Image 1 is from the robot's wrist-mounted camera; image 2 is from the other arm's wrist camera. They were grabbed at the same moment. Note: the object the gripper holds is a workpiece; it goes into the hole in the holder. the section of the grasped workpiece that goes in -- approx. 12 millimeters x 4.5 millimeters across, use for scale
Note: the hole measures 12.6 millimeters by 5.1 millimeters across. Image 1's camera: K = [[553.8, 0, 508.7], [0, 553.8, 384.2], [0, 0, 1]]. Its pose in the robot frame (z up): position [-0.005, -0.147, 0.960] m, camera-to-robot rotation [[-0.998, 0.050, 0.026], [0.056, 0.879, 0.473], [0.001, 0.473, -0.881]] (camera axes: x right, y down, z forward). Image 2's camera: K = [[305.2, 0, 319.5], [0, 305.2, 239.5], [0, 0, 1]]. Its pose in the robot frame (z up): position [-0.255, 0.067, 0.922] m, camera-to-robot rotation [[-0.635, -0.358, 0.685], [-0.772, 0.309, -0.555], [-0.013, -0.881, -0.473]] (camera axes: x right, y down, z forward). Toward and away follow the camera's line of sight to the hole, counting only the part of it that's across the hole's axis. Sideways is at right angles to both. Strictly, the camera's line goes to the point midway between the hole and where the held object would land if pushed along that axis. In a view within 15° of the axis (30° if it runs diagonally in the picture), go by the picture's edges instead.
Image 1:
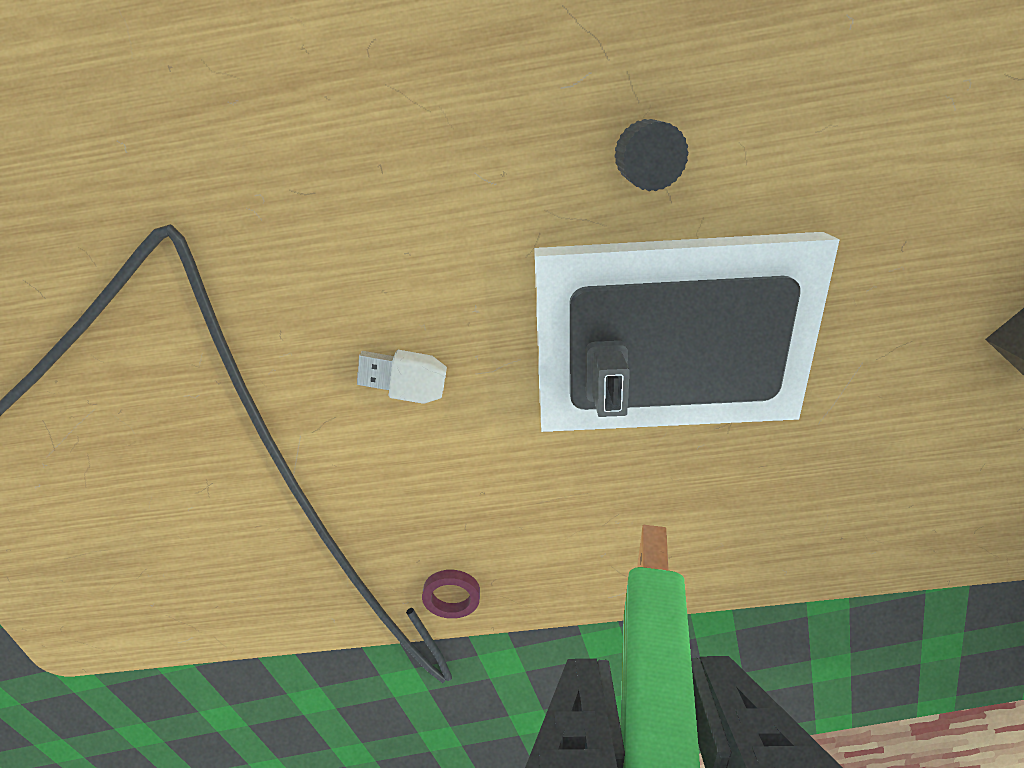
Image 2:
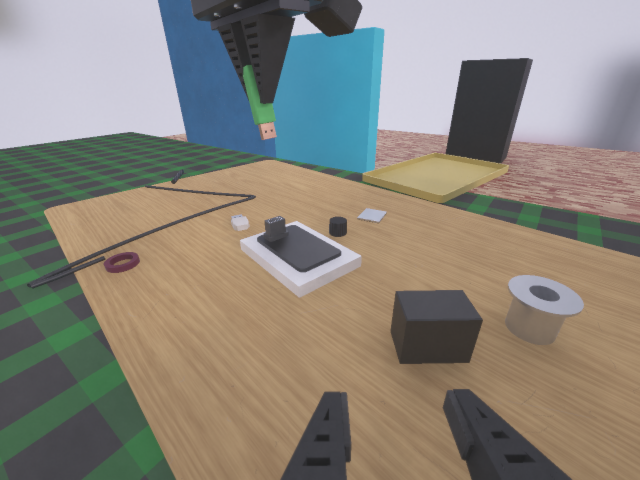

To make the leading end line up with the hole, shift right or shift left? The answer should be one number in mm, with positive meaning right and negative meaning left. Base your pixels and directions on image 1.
2.8
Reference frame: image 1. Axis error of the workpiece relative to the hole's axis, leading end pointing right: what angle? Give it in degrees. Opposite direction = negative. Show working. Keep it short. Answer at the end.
Leading end at x=651, y=546
30 mm back along its center line: x=655, y=694
If it were straight, that would be at x=696, y=690
The difference has a component of 40.6 px left
At about 6.58 px/mm, that's 40.6 / 6.58 = 6.2 mm
Its tail end leans asin(6.2 / 30) = 12° that way, so its leading end points right
Answer: 12
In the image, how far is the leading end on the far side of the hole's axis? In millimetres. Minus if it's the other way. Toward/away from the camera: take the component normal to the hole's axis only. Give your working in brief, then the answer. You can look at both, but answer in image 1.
Image 1: leading end at x=651, y=546, hole at x=613, y=393
Image 2: leading end at x=269, y=138, hole at x=274, y=219
Let g be the gap along the axis, d the offset away from image 1's camera, and s the offset to the right in image 1
s ≈ -2.8 mm
In image 1 it looks 31.3 mm out along the axis: 0.51 g + 0.86 d + 0.01 s = 31.3
In image 2 it looks 66.0 mm out along the axis: 0.91 g - 0.3 d - 0.28 s = 66.0
Solving: g = 70.0 mm, d = -5.1 mm
Answer: -5.1
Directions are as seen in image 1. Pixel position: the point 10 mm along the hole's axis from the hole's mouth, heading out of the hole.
x=619, y=409
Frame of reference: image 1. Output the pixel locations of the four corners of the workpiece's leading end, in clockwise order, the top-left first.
x=642, y=523, x=666, y=526, x=659, y=568, x=637, y=565
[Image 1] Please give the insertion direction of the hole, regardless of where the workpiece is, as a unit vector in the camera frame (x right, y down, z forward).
[0.00, -0.47, 0.88]
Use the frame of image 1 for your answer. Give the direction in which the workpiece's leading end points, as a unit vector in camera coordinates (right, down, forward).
[0.19, -0.52, 0.83]
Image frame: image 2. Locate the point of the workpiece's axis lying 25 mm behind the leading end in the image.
x=261, y=105
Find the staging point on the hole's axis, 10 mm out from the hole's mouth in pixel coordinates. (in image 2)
x=273, y=209
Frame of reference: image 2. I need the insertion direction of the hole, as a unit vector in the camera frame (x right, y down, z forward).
[0.01, 0.88, 0.47]
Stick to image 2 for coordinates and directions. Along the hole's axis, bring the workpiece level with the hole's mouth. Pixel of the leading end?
x=276, y=217
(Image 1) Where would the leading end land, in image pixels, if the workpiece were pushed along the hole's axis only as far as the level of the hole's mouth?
x=600, y=382
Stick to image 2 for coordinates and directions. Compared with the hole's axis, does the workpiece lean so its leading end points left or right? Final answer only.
right
